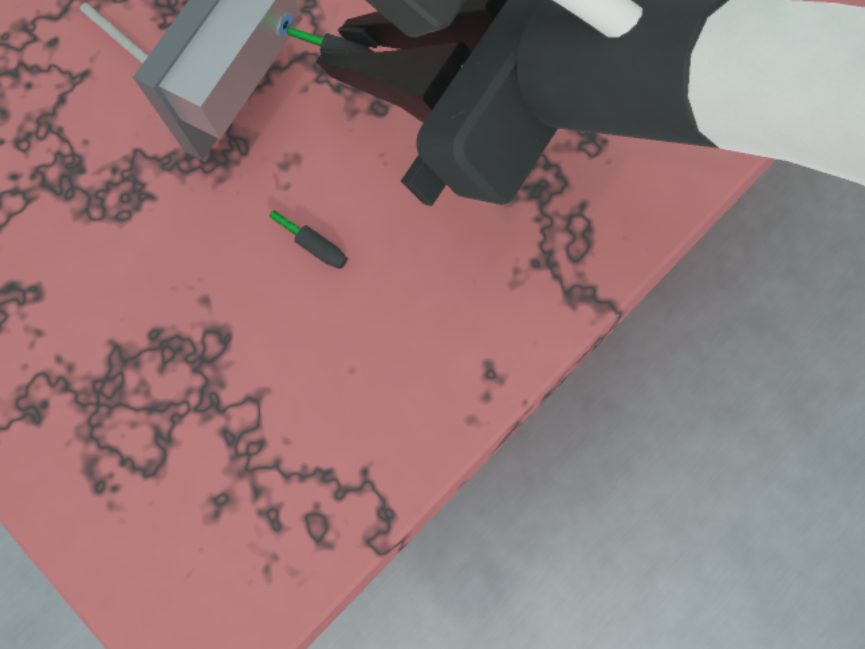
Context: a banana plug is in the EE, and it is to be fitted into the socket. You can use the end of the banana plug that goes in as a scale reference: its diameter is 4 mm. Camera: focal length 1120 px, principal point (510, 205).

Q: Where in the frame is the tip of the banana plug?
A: (288, 30)
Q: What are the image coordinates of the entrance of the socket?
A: (285, 24)
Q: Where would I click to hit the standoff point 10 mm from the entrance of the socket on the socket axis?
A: (304, 33)
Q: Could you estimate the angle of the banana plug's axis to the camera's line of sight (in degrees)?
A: 70
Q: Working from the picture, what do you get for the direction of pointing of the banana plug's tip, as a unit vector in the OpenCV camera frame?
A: [-0.94, -0.33, 0.11]
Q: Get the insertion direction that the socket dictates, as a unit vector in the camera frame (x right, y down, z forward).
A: [-0.88, -0.43, 0.18]
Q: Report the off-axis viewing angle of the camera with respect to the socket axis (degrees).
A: 65
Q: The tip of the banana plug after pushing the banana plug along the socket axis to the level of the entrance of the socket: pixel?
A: (285, 29)
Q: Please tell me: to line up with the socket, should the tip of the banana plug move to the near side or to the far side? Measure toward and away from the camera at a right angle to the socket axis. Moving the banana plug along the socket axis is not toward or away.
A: Near side
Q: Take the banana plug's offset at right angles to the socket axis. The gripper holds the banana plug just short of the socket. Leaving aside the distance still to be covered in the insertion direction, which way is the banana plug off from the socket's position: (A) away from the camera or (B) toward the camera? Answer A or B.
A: A
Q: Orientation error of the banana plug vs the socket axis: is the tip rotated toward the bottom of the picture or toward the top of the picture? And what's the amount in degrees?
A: 6° down
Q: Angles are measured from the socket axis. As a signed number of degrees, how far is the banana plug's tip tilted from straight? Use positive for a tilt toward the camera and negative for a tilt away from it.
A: +5°
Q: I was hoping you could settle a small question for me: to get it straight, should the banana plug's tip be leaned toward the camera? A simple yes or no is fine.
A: No
